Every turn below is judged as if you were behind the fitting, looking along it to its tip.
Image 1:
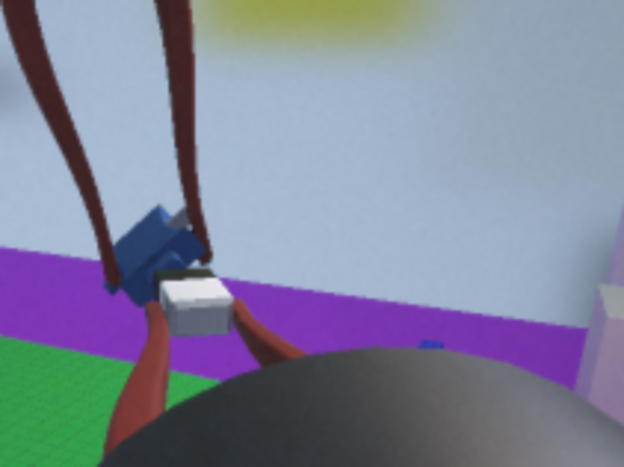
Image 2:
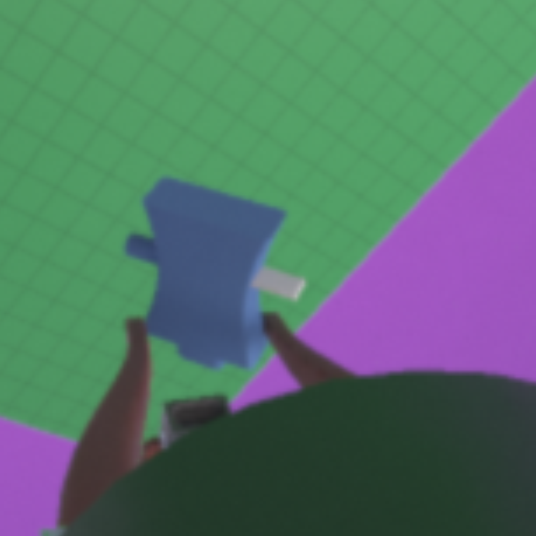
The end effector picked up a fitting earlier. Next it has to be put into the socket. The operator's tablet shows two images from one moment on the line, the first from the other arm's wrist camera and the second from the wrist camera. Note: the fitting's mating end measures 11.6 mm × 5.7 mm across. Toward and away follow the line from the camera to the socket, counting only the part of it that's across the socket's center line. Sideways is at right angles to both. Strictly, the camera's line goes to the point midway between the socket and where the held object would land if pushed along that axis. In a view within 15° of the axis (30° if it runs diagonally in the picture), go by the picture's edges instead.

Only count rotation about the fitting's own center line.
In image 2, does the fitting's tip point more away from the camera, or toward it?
away
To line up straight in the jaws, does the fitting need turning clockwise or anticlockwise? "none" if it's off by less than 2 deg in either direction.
anticlockwise
